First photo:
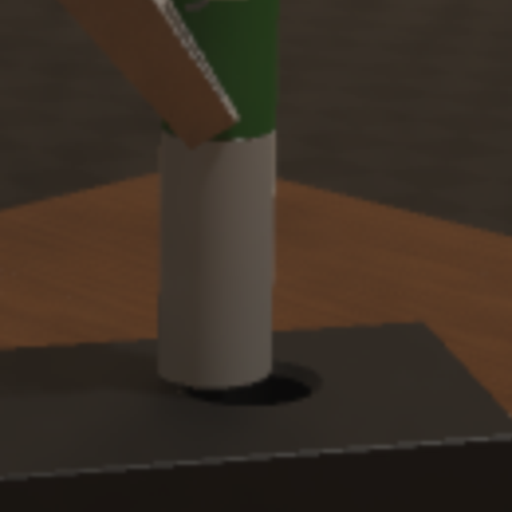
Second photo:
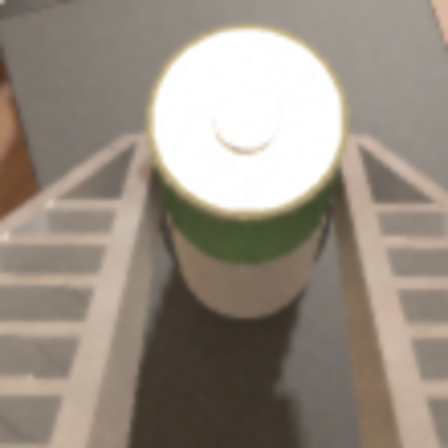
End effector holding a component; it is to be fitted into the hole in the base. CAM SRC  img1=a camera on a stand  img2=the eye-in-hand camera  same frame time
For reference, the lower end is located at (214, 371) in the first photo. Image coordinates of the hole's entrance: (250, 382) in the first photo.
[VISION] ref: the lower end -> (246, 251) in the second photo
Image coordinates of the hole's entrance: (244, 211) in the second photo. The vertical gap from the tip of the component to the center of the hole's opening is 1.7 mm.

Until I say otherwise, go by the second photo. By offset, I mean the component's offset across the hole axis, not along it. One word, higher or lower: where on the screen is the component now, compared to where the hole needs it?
lower
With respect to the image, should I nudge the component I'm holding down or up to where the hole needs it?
up
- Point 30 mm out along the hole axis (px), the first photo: (253, 206)
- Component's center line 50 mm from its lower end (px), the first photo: (219, 75)
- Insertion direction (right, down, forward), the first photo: [-0.06, 0.97, 0.22]
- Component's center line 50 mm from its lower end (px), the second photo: (247, 160)
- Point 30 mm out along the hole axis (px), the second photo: (244, 157)
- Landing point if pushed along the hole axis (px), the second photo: (246, 253)
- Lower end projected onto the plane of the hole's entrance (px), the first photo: (214, 381)
